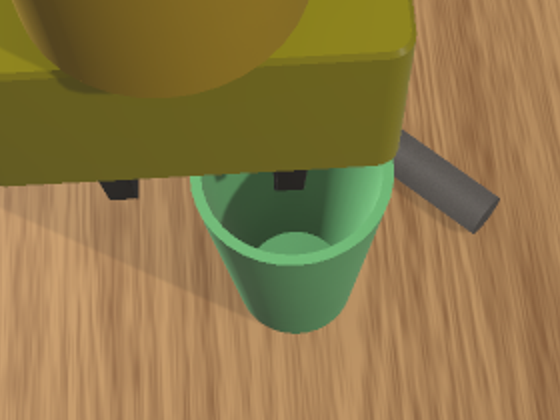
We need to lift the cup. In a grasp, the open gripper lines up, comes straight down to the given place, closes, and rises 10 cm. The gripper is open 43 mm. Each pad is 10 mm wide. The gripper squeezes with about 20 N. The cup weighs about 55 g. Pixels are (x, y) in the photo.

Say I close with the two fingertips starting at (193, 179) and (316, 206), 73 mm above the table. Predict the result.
It's held firmly, and lifts cleanly.
